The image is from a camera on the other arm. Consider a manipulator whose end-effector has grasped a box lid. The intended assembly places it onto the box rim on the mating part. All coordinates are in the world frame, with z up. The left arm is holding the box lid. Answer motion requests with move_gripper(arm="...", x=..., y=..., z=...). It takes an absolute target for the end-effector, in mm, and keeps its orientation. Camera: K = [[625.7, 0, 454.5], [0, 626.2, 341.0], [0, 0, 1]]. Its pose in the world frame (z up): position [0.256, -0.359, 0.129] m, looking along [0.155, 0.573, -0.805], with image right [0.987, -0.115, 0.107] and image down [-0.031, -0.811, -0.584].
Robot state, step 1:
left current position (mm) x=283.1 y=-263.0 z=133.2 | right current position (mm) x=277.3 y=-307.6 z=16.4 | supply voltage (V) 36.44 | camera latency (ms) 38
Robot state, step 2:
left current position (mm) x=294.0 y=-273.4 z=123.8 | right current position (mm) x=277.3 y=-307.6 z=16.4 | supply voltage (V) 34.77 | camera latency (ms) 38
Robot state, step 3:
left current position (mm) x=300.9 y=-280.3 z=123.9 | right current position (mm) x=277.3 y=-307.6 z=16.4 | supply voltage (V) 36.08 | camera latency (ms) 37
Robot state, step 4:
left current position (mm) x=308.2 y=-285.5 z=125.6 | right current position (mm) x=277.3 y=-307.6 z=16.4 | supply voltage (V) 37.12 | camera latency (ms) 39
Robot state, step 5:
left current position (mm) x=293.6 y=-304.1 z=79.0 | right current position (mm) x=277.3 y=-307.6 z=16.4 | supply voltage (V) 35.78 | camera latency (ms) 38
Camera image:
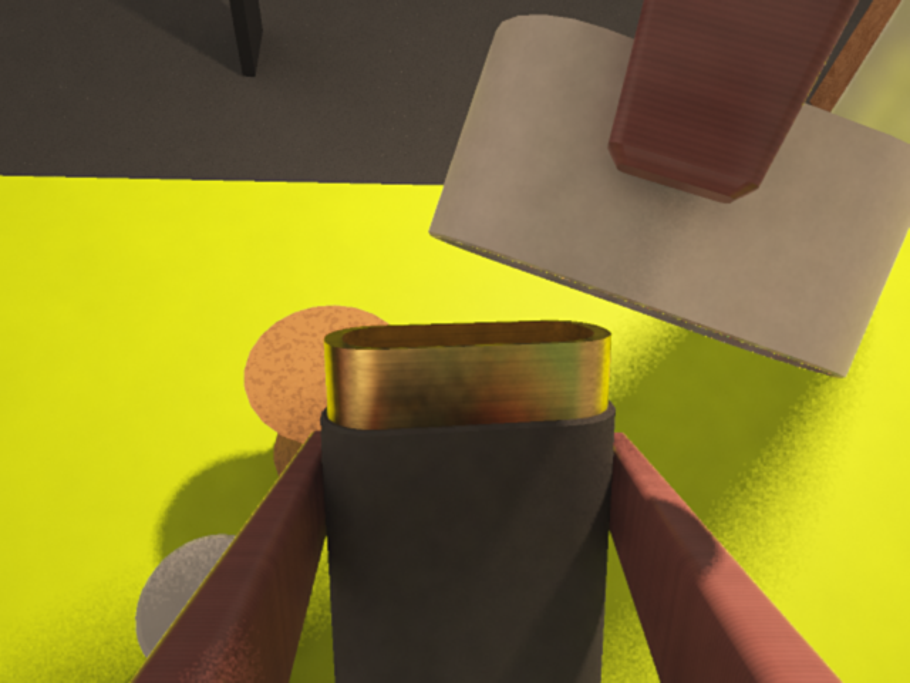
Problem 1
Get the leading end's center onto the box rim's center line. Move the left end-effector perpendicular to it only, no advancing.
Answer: move_gripper(arm="left", x=278.7, y=-281.7, z=58.9)

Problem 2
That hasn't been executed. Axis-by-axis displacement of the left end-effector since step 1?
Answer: x=10.5 y=-41.1 z=-54.2

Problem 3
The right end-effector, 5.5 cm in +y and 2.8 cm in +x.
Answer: move_gripper(arm="right", x=305.3, y=-252.6, z=16.4)
